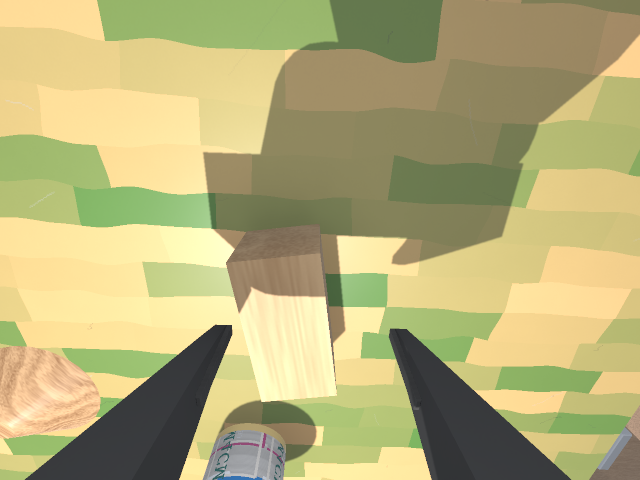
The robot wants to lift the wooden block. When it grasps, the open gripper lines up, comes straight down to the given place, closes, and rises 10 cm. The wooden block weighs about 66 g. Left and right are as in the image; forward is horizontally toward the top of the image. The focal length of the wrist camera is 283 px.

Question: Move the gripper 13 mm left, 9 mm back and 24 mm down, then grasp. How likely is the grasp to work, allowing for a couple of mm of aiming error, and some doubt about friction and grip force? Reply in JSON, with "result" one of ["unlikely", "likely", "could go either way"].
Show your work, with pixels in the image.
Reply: Open fingertips: [221, 312] and [351, 315]
Their height above the table: 17 mm
Way in: clear.
The fingers overlap it by 19 mm from their tips.
Width at the pads: 39 mm
Once gripped, the pads press on it about 5° from head-on.
Weight: about 66 g
Center of mass: [290, 311], 2 mm horizontally from the middle of where it's gripped
The pads can hold that.
Answer: {"result": "likely"}
